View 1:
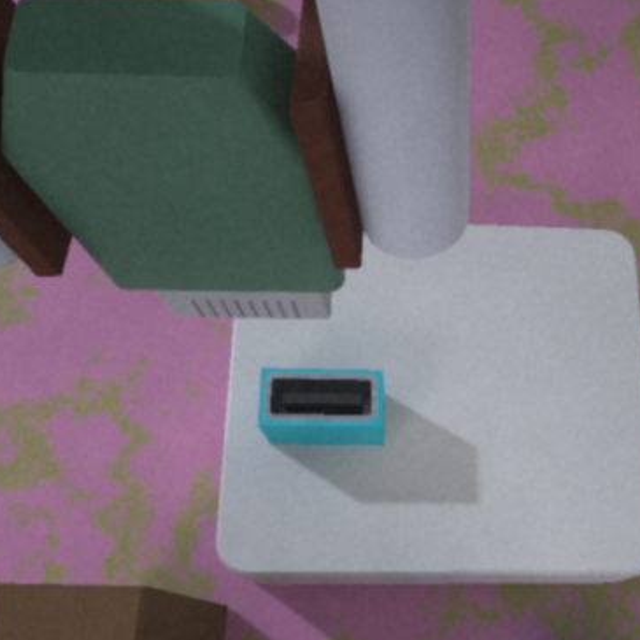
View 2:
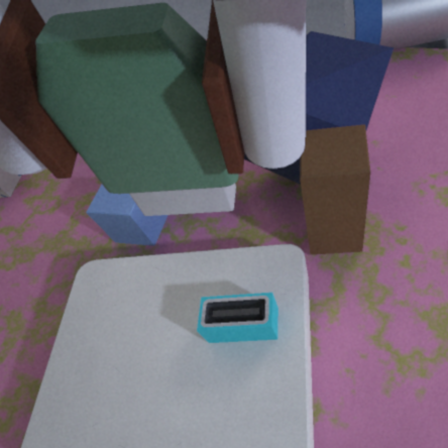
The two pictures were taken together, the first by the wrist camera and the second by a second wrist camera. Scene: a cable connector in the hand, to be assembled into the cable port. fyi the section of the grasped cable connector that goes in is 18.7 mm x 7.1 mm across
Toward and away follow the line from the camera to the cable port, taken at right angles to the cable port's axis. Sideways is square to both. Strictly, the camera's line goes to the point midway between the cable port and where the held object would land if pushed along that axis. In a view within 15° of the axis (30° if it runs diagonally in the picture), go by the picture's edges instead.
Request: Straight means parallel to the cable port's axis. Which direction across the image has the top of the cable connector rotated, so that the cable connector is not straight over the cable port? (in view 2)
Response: Right

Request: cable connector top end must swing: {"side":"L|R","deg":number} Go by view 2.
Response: {"side":"L","deg":2}

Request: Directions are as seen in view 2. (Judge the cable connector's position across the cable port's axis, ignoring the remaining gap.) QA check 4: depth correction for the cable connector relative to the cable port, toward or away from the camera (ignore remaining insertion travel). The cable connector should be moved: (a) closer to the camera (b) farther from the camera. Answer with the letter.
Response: a

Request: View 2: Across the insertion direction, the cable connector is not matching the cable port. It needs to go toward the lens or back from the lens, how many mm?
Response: Toward the lens, 4 mm.

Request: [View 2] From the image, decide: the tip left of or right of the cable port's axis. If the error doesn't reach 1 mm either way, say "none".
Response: right

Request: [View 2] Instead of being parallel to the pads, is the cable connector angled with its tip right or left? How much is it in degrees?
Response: 3° right
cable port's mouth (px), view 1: (321, 396)
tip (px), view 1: (254, 293)
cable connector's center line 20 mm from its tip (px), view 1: (189, 160)
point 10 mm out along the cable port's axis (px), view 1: (313, 373)
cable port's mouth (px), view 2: (235, 311)
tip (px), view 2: (190, 201)
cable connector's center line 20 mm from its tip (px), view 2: (144, 107)
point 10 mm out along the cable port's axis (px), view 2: (225, 296)
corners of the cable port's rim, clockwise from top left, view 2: (206, 302), (265, 298), (265, 320), (204, 324)
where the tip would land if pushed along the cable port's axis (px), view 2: (242, 295)
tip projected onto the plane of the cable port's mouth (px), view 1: (309, 422)

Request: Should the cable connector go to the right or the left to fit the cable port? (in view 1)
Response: It should go to the right.
